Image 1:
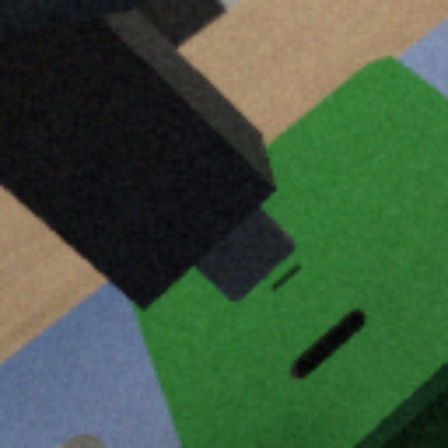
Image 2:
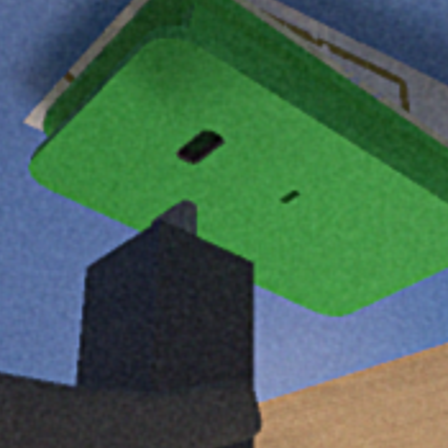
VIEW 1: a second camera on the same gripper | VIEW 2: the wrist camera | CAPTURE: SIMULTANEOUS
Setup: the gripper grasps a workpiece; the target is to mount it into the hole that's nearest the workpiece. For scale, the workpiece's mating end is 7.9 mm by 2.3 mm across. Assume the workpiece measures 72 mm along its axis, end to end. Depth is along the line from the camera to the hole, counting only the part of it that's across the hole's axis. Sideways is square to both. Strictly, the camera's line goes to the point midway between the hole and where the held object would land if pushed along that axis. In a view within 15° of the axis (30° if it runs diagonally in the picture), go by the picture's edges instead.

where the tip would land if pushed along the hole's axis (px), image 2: [190, 142]
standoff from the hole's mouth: 11.6 mm
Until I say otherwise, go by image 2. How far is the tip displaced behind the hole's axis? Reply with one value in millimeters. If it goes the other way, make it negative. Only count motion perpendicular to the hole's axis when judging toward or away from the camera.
-0.4
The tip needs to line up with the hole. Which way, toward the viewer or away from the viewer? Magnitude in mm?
0.4 mm away
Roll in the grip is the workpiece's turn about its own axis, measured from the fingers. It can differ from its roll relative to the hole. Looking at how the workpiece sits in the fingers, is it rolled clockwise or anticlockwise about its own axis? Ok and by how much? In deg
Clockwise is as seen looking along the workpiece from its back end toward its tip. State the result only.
18° anticlockwise
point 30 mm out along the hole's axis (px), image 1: [139, 129]
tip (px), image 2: [174, 213]
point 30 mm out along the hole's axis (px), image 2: [156, 341]
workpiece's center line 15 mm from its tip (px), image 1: [152, 165]
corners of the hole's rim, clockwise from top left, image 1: [290, 366], [356, 308], [365, 321], [298, 380]
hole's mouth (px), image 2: [199, 147]
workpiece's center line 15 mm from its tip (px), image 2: [169, 313]
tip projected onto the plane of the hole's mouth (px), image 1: [333, 350]
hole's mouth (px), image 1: [328, 344]
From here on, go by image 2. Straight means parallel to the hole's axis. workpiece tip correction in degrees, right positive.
8
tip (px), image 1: [264, 271]
